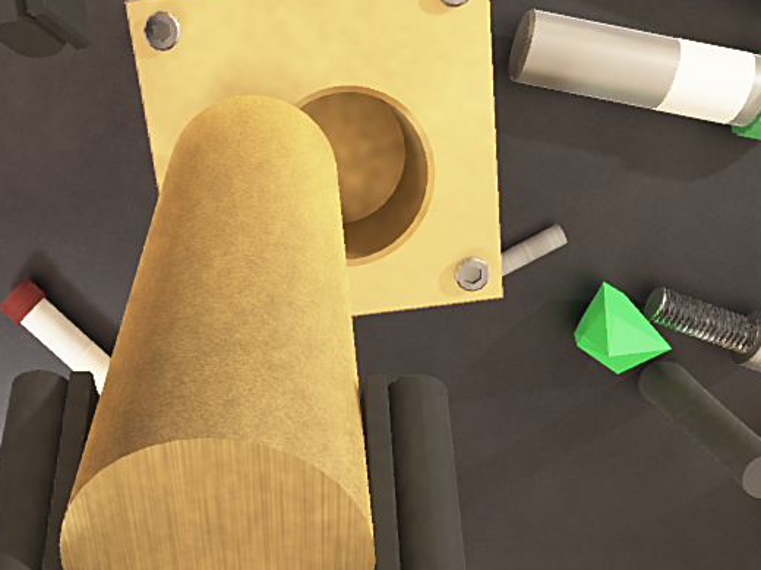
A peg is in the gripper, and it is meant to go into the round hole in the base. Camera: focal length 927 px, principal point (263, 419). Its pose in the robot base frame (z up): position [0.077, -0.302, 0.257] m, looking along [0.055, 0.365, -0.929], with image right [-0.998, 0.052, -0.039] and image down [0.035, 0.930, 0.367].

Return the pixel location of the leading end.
(252, 180)

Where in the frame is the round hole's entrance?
(345, 179)

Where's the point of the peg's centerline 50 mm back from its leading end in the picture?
(238, 333)

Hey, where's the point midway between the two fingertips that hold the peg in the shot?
(230, 402)

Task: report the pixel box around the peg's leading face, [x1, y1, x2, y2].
[168, 95, 336, 256]

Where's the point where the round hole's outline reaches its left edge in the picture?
(263, 178)

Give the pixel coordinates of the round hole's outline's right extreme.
(428, 179)

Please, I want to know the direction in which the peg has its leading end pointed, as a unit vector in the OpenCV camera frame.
[0.03, -0.59, 0.81]

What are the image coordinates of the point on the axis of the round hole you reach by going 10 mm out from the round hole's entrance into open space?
(348, 186)

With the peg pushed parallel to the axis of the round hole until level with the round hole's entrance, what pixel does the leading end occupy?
(255, 174)

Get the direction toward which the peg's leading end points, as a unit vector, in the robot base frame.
[0.00, -0.26, -0.97]

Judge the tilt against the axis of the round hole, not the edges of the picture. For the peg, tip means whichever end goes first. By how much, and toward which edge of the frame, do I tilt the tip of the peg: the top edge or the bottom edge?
15° toward the bottom edge

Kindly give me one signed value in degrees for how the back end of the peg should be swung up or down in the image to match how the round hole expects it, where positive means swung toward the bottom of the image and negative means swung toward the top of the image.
-15°

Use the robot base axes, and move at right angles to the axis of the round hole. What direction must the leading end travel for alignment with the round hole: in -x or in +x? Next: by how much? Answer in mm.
-x, 15.9 mm

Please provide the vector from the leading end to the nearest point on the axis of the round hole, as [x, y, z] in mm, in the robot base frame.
[-15.9, 1.5, 0.0]

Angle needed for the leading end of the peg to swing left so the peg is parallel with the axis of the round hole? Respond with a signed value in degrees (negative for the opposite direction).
-1

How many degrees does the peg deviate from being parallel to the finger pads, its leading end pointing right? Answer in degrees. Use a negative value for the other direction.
1

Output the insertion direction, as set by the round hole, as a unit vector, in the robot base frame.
[0.00, 0.00, -1.00]

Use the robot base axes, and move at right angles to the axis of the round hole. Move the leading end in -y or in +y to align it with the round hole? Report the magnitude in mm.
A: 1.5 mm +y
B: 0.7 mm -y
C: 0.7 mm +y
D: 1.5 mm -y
A
